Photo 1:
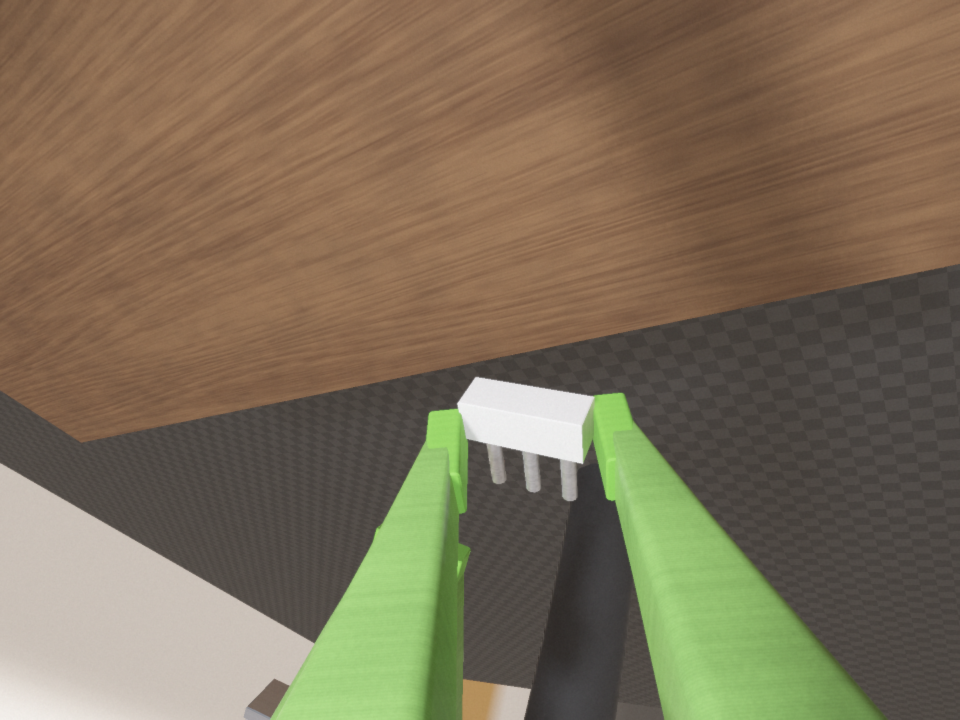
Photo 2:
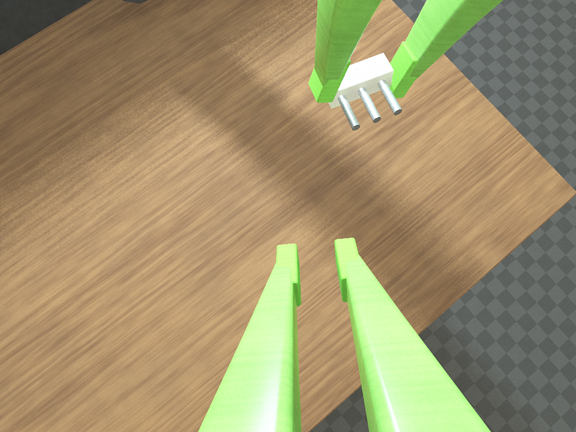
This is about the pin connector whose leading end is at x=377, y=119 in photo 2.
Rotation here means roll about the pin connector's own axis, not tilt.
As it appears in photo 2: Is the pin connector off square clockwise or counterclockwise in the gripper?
Counterclockwise
